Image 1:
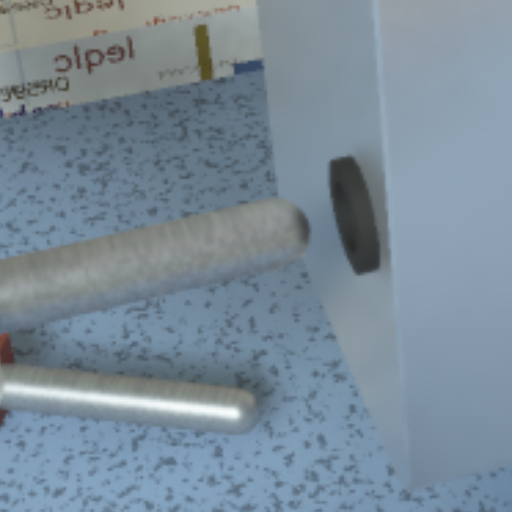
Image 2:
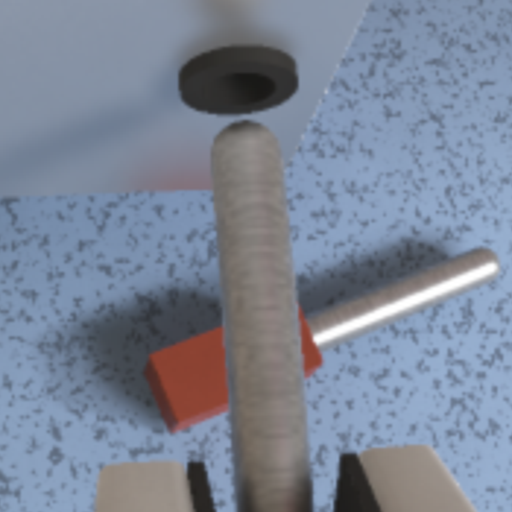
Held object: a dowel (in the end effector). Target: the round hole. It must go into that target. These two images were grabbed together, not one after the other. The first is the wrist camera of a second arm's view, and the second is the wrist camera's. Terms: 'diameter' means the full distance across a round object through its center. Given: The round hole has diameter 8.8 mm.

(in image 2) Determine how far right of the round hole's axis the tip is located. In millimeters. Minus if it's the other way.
0.0
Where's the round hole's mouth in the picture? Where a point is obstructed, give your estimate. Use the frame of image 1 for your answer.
x=345, y=217
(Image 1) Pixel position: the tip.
x=308, y=225
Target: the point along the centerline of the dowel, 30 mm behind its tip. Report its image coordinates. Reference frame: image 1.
x=57, y=283
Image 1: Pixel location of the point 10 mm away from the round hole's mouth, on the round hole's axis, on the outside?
x=263, y=236
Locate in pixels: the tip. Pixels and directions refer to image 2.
x=243, y=124
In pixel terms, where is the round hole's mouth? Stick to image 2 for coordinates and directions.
x=239, y=89
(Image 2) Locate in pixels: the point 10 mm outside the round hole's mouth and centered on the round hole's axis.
x=247, y=168
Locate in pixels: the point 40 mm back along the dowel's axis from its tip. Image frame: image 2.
x=272, y=472
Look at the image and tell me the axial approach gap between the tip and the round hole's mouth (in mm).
4.5 mm
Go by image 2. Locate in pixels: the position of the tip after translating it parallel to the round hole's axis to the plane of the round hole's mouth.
x=239, y=89
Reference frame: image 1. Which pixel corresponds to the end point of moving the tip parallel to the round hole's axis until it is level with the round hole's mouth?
x=345, y=216
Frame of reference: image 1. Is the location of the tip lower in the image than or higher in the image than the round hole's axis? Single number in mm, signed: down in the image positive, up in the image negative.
-0.1
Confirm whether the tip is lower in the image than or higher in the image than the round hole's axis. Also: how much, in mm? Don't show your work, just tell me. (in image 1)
Higher, 0.1 mm
